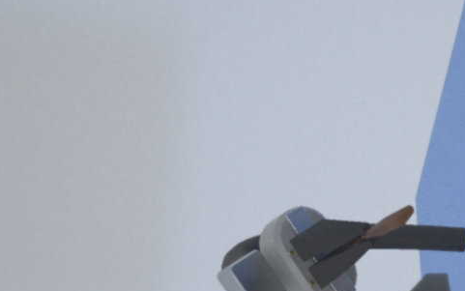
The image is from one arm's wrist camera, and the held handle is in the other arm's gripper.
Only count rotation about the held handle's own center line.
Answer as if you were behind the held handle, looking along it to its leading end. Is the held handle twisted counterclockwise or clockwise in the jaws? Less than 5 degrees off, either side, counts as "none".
Clockwise
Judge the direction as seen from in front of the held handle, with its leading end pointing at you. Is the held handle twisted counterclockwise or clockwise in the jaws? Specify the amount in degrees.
Counterclockwise, 16 degrees
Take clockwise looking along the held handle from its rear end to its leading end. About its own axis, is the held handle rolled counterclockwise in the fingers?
No
